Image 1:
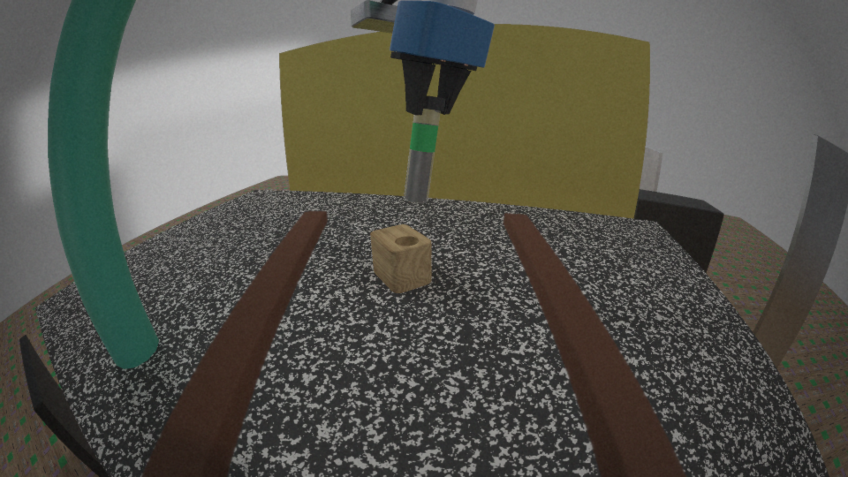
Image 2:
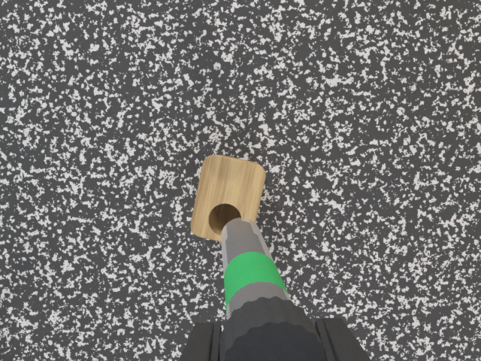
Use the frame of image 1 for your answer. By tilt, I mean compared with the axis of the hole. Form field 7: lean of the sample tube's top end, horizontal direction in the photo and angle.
Right, 8°
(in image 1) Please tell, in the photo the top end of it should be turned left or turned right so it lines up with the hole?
left
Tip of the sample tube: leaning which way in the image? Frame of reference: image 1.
Left
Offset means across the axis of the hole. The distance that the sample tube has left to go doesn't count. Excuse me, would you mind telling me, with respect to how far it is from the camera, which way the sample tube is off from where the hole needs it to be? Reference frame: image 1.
Too far from the camera
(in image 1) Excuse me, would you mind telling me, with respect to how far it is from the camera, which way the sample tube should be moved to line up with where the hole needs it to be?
Nearer the camera
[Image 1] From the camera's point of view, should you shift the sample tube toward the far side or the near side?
The near side
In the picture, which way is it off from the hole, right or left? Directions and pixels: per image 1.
right
